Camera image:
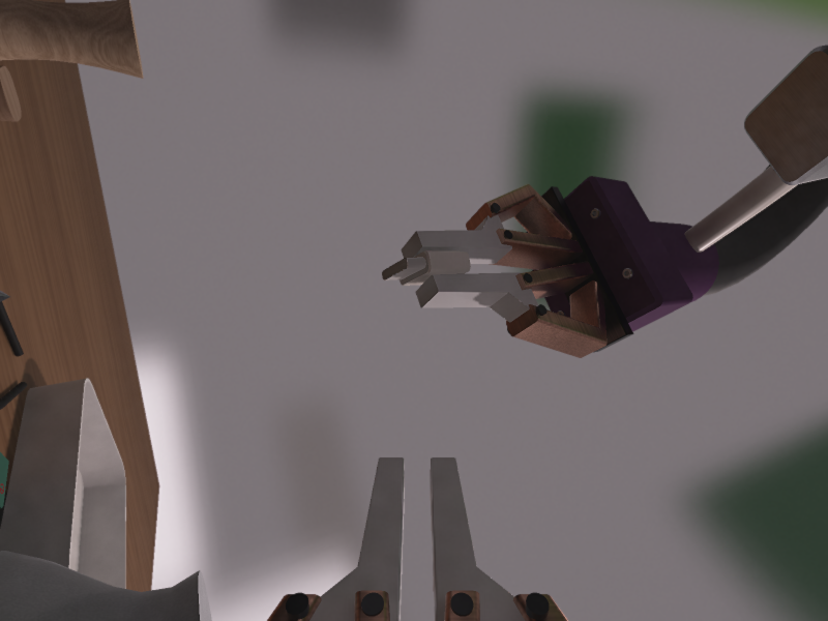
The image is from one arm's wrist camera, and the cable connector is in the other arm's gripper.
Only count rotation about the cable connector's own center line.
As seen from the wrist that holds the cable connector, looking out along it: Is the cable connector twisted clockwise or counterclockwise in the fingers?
Counterclockwise
